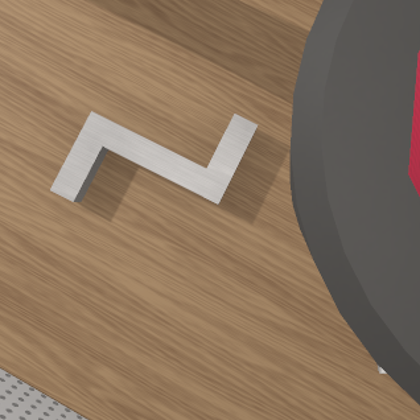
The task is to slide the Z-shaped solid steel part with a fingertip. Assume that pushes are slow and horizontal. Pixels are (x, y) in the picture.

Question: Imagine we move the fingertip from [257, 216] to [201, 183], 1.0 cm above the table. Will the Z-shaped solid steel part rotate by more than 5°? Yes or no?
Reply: No

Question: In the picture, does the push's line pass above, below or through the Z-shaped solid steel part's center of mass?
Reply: Through it

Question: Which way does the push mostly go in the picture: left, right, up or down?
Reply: left
